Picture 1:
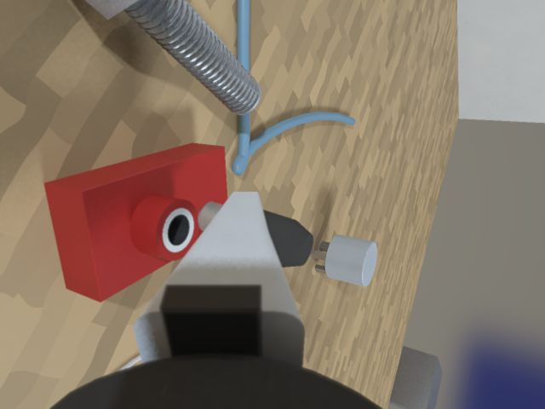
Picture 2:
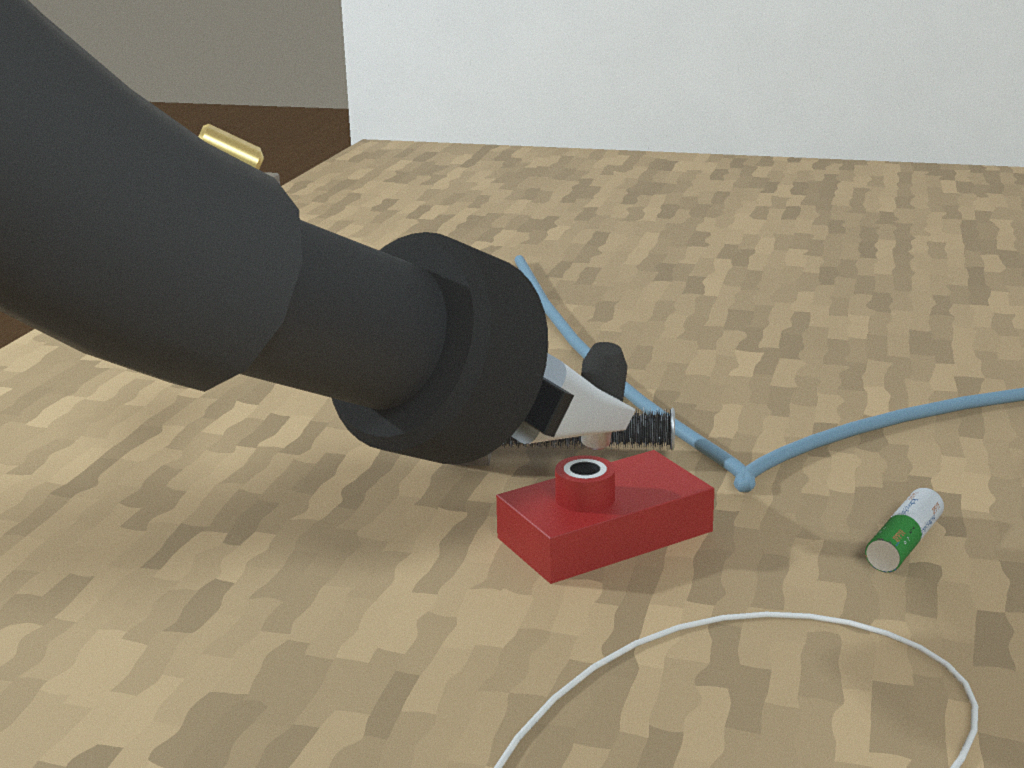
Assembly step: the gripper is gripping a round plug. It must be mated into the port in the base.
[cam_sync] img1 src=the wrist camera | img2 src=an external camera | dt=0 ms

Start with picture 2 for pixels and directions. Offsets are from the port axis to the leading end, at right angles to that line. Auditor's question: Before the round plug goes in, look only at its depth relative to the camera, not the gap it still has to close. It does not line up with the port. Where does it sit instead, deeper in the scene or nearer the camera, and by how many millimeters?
Deeper in the scene, 8 mm

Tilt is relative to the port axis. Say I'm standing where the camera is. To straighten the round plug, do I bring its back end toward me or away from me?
Away

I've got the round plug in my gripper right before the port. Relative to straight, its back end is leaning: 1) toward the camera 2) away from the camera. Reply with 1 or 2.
1

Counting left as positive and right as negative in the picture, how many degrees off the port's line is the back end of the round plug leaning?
-6°

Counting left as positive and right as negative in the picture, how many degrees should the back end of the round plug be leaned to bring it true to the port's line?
6°

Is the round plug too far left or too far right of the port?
right

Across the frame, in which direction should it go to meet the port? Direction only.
left
